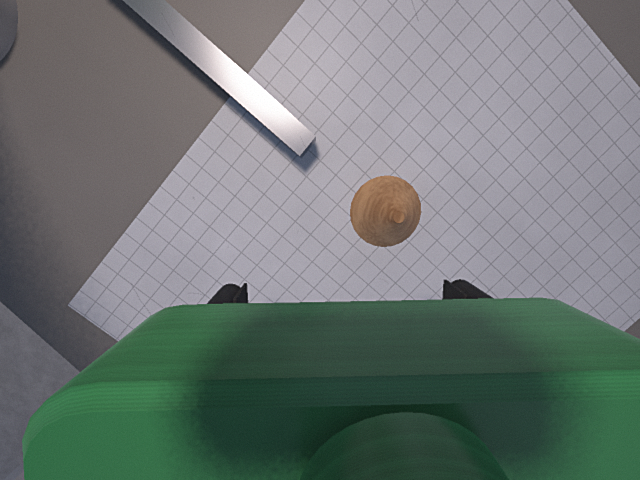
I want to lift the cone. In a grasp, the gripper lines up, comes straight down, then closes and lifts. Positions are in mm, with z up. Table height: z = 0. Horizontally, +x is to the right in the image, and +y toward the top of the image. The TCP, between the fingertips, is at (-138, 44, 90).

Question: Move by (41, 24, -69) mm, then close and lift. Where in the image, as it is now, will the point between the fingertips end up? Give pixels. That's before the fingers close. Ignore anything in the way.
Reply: (392, 232)

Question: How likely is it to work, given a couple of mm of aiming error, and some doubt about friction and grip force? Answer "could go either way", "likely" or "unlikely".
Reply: could go either way

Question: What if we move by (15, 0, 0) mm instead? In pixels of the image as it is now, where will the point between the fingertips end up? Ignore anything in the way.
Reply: (373, 298)

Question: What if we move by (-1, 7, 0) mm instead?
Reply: (344, 286)
